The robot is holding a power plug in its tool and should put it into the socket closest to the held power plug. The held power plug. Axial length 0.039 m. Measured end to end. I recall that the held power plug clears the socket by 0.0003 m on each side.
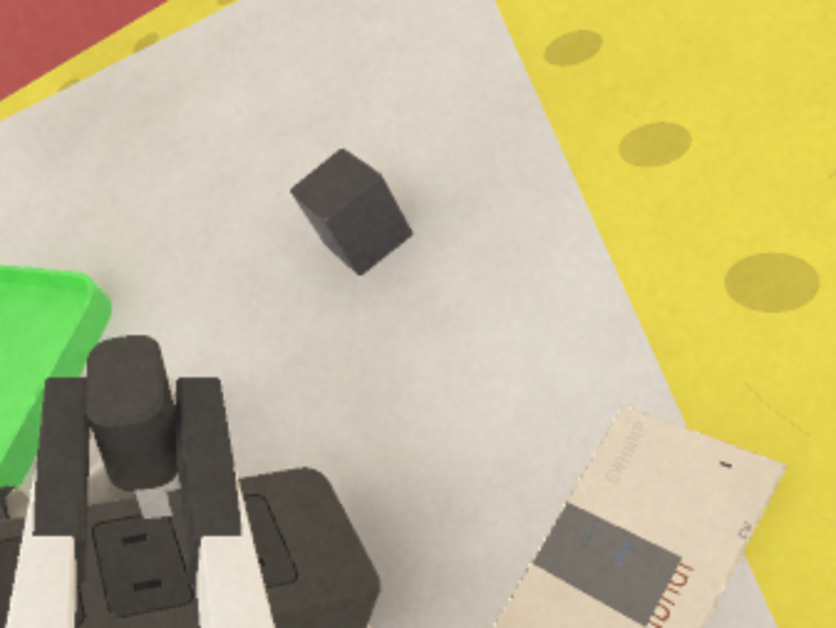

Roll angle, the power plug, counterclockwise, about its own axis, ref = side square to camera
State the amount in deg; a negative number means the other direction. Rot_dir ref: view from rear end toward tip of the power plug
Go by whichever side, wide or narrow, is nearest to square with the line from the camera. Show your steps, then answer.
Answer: Across its tip, its midline runs from [143, 492] to [170, 489]
Square to the camera, that would run from [143, 494] to [170, 486]
So it's rolled about 11° clockwise
So: -11

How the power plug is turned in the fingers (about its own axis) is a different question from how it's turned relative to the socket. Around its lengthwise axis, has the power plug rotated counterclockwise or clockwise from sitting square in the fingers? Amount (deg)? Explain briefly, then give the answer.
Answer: Across its tip, its midline runs from [143, 492] to [170, 489]
Square in the fingers, that would run from [143, 492] to [170, 489]
So it's rolled about 0°
So: 0°

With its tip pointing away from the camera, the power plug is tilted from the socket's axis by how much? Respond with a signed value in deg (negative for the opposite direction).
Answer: 3

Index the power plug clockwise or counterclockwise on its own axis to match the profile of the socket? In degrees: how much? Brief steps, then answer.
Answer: Across its tip, its midline runs from [143, 492] to [170, 489]
Matched to the socket, that would run from [143, 494] to [169, 486]
So it's rolled about 12° clockwise
So: Counterclockwise, 12°
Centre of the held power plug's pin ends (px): [156, 490]
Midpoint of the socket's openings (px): [141, 561]
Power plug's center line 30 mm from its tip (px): [131, 405]
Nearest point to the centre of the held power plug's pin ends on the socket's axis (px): [143, 493]
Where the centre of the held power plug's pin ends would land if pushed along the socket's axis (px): [153, 558]
